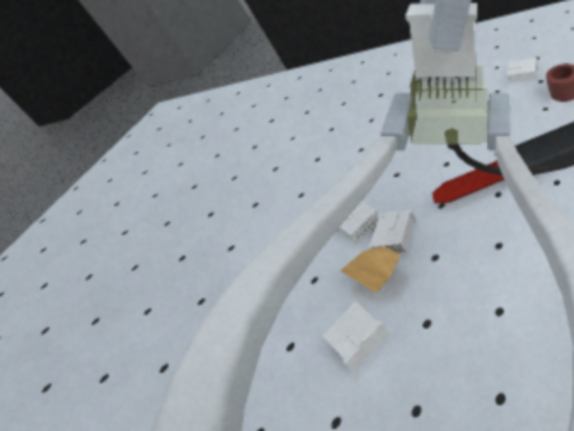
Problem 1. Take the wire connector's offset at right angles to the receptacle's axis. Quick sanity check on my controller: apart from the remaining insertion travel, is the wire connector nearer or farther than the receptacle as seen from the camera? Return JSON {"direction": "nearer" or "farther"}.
{"direction": "nearer"}
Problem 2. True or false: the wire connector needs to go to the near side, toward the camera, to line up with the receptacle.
False
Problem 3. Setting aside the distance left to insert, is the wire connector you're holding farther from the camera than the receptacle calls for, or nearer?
Nearer
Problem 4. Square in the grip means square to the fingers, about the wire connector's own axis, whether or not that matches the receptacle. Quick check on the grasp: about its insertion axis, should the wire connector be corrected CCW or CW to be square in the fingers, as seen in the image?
CCW
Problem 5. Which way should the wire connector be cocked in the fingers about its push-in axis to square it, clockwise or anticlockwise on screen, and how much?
anticlockwise, 17°
